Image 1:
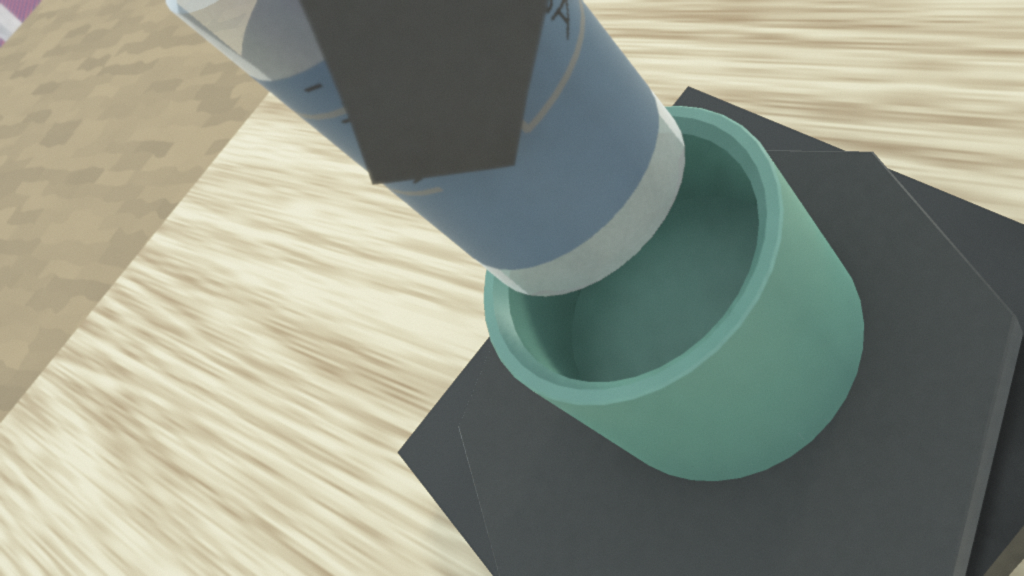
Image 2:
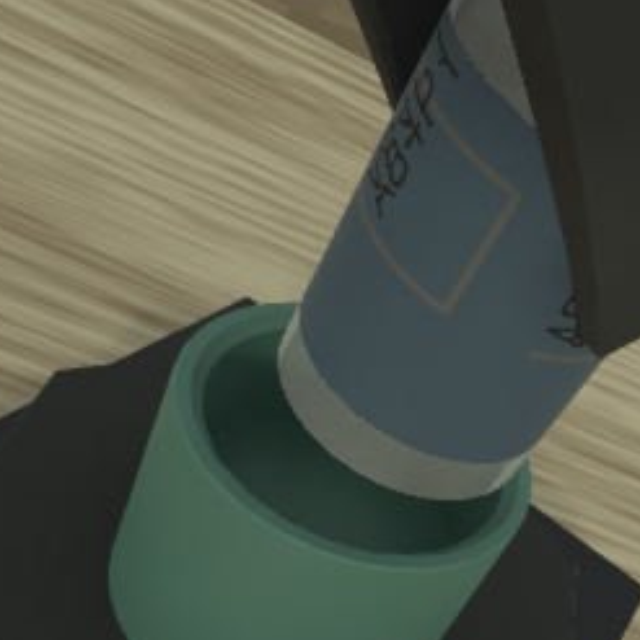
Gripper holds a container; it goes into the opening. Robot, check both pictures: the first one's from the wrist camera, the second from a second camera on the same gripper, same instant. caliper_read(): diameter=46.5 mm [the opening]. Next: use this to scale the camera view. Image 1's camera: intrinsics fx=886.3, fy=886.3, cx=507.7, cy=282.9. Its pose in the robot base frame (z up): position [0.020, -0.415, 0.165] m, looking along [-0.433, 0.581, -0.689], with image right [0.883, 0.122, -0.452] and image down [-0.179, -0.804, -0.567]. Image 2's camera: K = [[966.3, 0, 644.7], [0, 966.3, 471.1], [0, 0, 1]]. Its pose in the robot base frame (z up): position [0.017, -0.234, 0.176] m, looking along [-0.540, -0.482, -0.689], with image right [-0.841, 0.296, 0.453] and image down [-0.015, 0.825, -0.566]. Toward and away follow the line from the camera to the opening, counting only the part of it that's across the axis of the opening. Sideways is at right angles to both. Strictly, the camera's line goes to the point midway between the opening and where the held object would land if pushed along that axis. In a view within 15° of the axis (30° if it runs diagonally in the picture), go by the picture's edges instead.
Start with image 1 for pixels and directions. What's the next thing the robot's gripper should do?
Tilt the container's back end 4 degrees toward the viewer, pivoting on its leading end. Move the container 4 mm toward the viewer. Then guide it straight in.
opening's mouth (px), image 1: (617, 245)
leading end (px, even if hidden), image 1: (585, 200)
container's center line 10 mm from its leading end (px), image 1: (550, 164)
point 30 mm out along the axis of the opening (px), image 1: (514, 146)
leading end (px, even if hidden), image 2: (403, 404)
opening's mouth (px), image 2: (369, 424)
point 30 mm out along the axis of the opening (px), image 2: (448, 271)
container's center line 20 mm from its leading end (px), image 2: (465, 307)
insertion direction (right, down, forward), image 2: [-0.51, 0.66, 0.55]
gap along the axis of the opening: 9 mm
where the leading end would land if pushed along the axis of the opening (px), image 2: (381, 444)
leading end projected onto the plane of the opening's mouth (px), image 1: (611, 226)
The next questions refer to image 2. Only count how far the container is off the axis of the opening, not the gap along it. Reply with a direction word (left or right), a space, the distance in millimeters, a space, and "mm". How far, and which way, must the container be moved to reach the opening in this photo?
left 3 mm
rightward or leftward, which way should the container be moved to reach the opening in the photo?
leftward
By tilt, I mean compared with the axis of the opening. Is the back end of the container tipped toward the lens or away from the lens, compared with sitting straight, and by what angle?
Toward the lens, 2°
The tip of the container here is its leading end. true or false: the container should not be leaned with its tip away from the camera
true
